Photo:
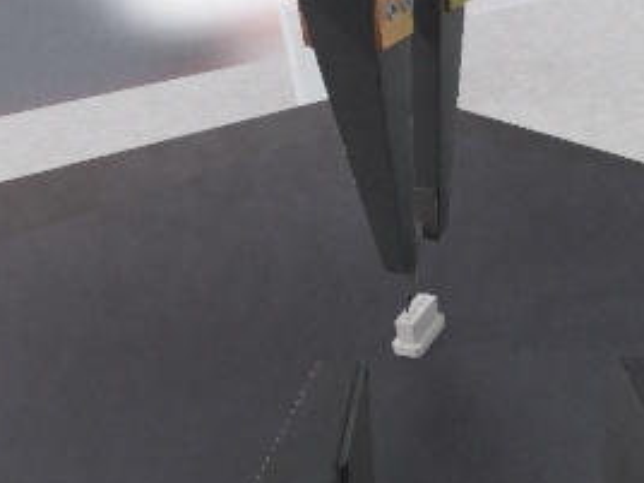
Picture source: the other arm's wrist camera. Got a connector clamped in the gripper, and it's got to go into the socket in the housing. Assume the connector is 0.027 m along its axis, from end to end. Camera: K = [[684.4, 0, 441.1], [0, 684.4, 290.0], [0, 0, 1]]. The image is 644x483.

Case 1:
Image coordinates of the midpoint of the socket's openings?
(416,308)
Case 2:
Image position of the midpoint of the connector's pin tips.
(410,304)
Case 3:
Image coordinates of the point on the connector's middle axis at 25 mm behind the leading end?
(415,238)
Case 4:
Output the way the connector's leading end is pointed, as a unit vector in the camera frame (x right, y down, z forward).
[-0.09, 0.88, 0.46]
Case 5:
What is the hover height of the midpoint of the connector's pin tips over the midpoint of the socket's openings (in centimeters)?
0.44 cm
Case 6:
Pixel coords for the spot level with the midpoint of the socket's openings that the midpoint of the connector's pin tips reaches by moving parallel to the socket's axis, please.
(411,315)
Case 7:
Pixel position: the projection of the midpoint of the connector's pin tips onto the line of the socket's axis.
(414,298)
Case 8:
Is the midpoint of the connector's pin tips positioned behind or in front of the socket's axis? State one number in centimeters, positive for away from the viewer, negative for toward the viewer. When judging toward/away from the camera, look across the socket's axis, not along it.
-0.38
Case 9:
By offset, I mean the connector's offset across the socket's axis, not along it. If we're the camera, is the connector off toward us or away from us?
toward us
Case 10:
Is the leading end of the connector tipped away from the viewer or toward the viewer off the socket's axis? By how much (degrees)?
Toward, 1°
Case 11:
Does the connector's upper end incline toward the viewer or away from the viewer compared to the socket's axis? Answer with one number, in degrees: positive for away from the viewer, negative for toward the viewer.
+1
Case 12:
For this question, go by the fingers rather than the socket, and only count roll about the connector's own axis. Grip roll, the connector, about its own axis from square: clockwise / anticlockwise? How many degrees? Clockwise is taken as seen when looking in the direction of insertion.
Unclear from this view: somewhere between 6° clockwise and 23° anticlockwise. I'd look again from closer, or from another side.
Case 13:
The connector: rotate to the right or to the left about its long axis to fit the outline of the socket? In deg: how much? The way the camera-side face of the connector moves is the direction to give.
Can't tell exactly from this view: probably between 34° left and 5° left. I'd look again from closer, or from another side.
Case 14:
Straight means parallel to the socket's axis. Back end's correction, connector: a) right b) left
b
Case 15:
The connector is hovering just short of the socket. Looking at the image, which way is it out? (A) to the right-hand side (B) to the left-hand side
B
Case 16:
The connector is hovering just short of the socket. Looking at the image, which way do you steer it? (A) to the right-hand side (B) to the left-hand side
A
